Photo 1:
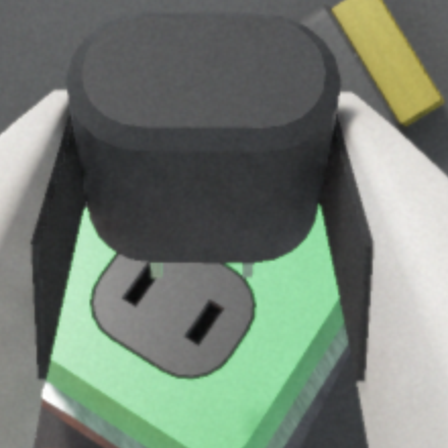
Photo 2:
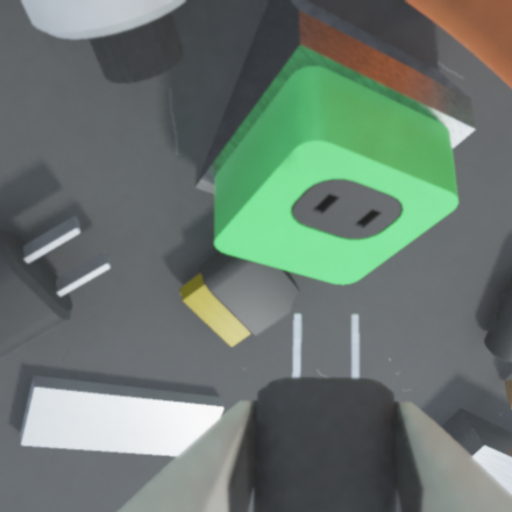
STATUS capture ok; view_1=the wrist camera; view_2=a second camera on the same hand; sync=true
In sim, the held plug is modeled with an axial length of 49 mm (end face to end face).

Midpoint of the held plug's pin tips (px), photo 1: (202, 258)
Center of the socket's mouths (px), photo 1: (172, 303)
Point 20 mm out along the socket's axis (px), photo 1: (163, 254)
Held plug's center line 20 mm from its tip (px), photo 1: (202, 194)
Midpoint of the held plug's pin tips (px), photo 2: (326, 319)
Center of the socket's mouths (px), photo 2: (347, 211)
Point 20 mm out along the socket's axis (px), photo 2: (351, 284)
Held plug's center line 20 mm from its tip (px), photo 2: (325, 403)
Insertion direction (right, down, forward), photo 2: [-0.04, -0.95, 0.29]
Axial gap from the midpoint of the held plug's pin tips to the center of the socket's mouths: 31.7 mm
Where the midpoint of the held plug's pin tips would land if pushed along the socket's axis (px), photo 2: (320, 198)
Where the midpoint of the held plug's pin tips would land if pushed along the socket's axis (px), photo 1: (211, 336)

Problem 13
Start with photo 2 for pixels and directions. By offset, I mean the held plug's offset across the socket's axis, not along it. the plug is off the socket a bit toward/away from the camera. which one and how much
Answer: toward, 6.3 mm

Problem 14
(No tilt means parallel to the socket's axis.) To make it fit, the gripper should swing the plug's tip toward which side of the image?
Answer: Left

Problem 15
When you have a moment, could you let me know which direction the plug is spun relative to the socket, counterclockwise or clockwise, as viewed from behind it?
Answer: Counterclockwise

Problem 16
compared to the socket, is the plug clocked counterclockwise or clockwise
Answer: counterclockwise

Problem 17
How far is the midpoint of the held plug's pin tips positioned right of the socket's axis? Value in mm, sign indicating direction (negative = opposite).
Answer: -6.3

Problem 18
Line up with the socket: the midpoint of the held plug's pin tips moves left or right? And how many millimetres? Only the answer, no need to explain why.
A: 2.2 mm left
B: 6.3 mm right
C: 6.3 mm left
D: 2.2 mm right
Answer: B
